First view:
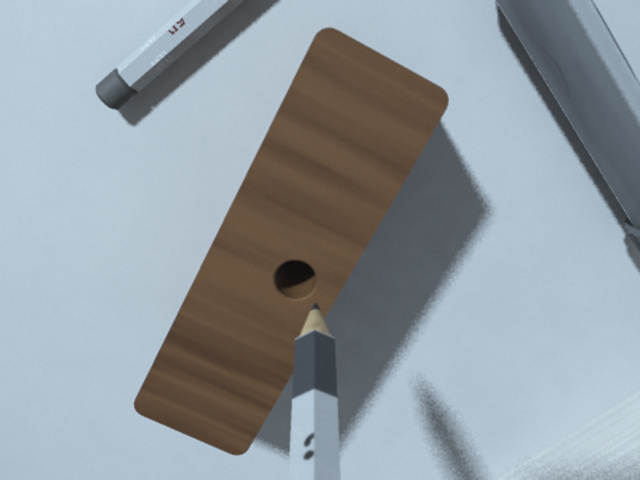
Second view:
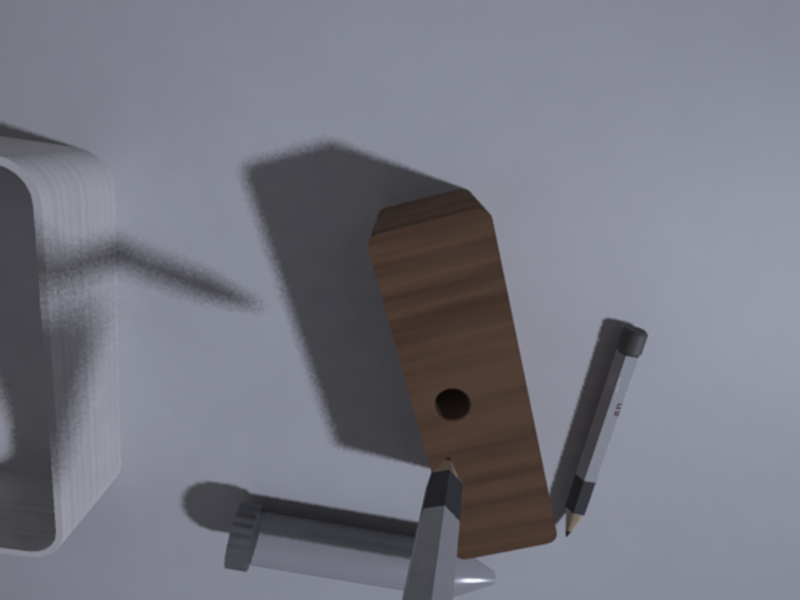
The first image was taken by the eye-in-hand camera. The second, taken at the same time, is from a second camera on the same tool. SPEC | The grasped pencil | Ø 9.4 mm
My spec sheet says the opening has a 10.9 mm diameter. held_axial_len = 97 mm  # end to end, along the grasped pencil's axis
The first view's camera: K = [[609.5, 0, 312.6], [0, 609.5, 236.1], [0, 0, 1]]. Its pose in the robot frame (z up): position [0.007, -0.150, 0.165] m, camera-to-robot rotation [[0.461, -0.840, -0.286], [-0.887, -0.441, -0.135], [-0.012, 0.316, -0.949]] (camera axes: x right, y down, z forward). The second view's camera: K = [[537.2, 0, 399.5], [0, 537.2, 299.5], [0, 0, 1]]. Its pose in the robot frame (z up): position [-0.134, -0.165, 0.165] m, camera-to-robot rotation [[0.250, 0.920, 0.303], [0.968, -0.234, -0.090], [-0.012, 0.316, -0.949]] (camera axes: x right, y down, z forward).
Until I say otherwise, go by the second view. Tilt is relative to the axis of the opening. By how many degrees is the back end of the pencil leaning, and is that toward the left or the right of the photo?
6.9°, toward the left.
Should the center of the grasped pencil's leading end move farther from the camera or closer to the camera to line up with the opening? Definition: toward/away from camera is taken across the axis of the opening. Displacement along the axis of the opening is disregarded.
closer
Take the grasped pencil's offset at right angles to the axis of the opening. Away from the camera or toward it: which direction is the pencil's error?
Away from the camera.
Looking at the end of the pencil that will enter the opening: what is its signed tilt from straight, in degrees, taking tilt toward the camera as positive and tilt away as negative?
-9.8°
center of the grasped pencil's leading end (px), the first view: (315, 304)
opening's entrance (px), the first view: (295, 280)
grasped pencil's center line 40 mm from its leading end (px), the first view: (315, 445)
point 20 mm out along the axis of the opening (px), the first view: (291, 314)
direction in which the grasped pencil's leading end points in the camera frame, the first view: [0.01, -0.51, 0.86]
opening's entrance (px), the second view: (451, 404)
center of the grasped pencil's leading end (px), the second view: (448, 458)
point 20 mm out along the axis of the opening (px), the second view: (457, 441)
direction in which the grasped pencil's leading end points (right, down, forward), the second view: [0.16, -0.17, 0.97]
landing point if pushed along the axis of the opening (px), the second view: (443, 420)
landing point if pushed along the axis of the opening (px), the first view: (316, 271)
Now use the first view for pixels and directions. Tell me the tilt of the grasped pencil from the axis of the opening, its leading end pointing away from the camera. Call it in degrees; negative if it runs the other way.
-11.9
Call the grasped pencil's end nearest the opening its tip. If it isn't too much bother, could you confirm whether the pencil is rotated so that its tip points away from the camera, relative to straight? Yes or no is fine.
No
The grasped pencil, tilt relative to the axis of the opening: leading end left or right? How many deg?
left, 1.1 degrees
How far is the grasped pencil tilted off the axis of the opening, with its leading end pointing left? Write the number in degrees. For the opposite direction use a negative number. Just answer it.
+1.1
